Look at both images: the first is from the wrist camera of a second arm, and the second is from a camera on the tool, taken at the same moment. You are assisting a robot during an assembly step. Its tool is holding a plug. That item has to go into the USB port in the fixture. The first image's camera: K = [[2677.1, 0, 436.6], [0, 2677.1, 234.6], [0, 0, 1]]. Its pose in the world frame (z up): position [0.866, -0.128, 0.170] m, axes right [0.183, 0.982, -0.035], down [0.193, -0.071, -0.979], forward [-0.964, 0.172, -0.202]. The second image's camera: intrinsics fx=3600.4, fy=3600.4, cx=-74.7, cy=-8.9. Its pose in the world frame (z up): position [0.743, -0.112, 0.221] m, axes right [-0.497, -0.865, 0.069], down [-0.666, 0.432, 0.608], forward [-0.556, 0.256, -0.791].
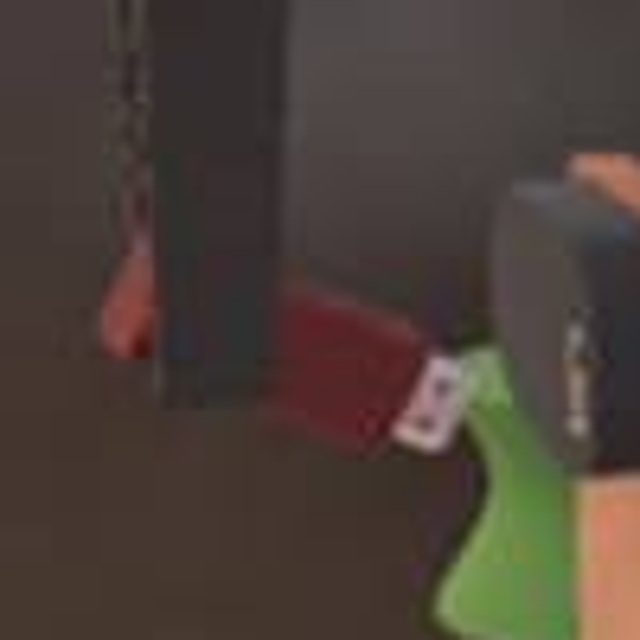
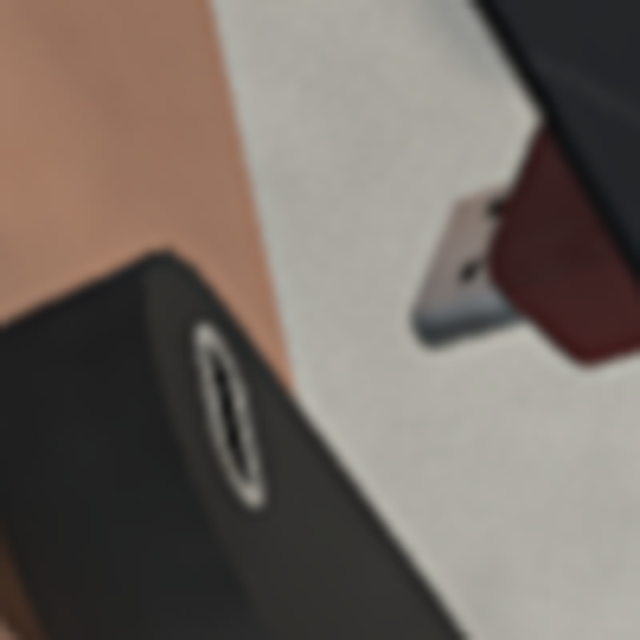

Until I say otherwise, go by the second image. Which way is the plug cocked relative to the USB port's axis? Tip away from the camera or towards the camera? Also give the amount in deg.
away, 33°
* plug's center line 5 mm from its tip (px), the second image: [529, 247]
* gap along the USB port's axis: 11 mm
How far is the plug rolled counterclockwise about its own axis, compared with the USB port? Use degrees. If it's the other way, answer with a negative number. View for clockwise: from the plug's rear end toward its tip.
-8
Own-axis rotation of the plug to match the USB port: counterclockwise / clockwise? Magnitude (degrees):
counterclockwise, 8°
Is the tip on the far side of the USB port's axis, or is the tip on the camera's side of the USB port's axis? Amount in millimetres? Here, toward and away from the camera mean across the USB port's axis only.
far side, 1 mm
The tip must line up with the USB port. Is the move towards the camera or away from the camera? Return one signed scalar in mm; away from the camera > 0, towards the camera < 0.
-1
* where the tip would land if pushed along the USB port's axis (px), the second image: [215, 380]
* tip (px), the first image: [455, 409]
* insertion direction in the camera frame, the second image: [-0.86, 0.43, 0.26]
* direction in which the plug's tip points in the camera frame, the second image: [-0.60, 0.29, 0.74]
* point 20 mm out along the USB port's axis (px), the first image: [360, 399]
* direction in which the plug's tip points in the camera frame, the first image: [0.78, 0.32, 0.53]
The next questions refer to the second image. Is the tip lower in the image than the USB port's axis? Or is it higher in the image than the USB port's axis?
higher
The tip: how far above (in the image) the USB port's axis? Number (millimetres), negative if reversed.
2
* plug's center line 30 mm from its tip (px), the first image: [179, 306]
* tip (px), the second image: [446, 275]
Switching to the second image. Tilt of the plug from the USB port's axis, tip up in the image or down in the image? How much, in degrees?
up, 5°
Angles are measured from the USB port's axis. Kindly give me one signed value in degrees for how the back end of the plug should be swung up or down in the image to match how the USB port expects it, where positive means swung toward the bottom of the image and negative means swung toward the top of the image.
-5°
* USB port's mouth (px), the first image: [576, 381]
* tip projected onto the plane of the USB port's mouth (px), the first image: [578, 399]
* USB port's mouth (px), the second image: [228, 414]
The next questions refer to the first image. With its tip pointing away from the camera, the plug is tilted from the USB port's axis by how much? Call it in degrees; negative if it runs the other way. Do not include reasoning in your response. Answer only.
27
